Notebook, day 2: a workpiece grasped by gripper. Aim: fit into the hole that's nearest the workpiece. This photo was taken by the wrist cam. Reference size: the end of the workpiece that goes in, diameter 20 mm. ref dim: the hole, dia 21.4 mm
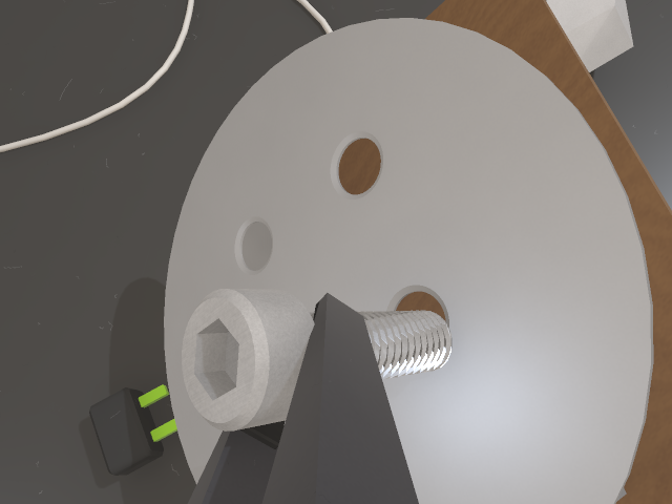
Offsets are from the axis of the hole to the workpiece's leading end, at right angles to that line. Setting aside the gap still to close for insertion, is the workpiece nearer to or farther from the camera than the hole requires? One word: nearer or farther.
nearer
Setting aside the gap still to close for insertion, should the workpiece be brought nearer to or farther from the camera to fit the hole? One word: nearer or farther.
farther
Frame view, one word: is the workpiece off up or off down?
down
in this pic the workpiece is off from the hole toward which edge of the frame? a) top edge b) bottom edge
b
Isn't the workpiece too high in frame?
No
